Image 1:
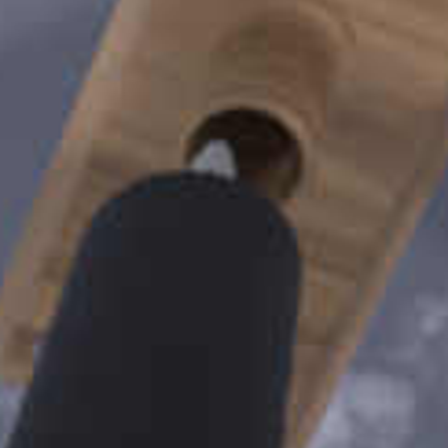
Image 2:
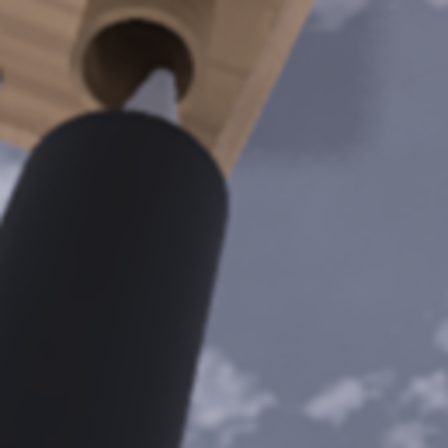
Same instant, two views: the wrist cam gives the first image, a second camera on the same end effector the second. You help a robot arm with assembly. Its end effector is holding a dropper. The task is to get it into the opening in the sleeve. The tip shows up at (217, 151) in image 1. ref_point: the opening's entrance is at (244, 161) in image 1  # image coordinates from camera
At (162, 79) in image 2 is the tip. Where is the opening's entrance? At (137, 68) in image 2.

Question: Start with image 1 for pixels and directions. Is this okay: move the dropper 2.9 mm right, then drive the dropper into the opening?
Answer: Not yet. Swing the dropper's back end 3.2° left, pivoting on its tip. Then make that move, and push it straight in.
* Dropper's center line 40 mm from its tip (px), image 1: (164, 382)
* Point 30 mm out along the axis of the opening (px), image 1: (190, 326)
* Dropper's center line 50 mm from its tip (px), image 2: (62, 396)
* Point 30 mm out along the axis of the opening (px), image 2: (100, 231)
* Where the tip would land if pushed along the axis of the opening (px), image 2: (162, 78)
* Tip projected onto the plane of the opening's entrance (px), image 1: (217, 150)

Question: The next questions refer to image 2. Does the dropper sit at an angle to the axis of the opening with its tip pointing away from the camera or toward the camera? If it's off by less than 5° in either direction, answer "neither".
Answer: neither

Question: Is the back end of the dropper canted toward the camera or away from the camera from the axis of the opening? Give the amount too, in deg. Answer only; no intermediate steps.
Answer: Away, 1.1°
